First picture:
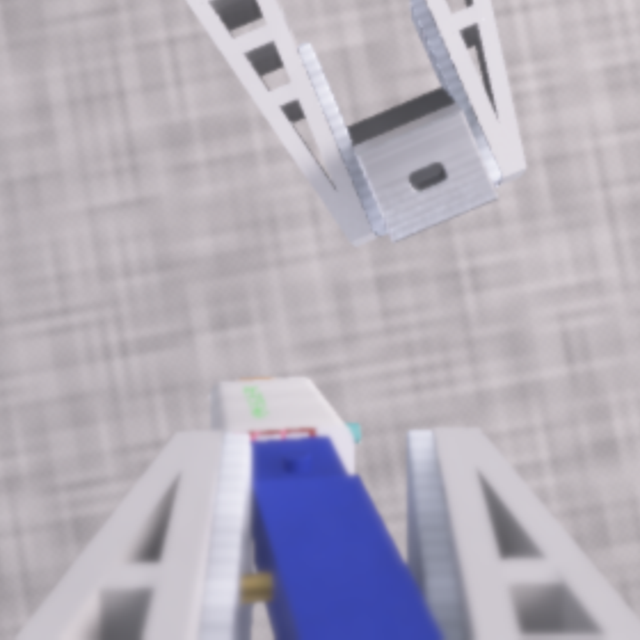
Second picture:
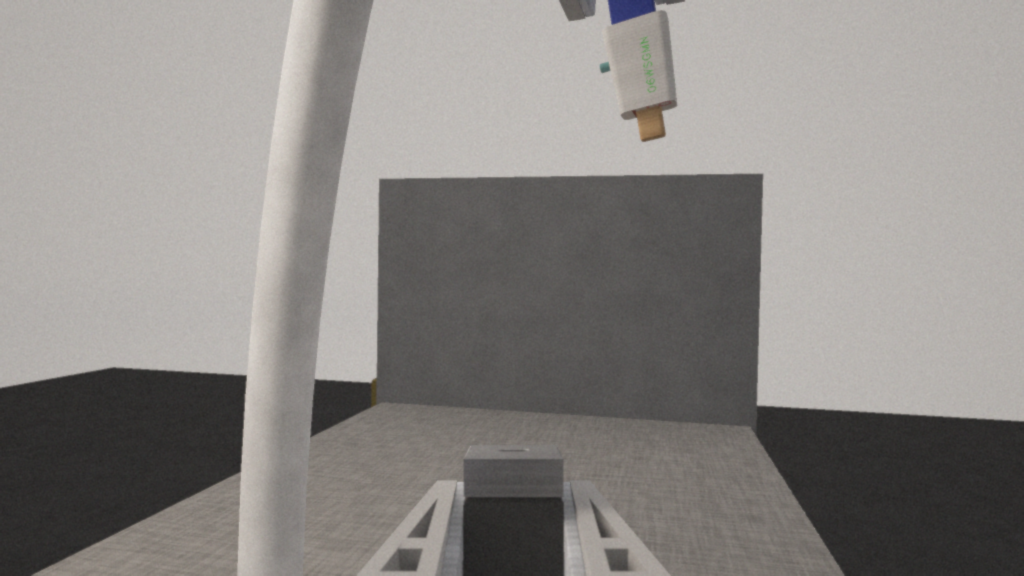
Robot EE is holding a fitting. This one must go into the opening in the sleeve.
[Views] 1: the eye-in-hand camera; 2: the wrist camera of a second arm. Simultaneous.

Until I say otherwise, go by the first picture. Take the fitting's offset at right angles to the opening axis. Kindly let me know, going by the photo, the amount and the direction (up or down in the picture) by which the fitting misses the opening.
Down, 9.9 mm
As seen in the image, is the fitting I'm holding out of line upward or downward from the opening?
downward
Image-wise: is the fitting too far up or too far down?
Too far down
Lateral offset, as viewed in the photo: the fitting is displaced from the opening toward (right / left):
Left
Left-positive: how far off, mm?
22.6 mm
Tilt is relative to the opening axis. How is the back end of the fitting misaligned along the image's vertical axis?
Tilted up
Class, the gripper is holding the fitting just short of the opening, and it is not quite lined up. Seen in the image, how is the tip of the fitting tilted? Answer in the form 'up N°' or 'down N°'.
down 3°
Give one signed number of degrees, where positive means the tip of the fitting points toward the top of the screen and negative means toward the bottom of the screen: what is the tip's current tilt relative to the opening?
-3
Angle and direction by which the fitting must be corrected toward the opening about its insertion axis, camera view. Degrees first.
22° counterclockwise
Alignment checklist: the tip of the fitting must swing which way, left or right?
right
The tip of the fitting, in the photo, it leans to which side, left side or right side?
left
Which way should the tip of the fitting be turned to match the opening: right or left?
Right
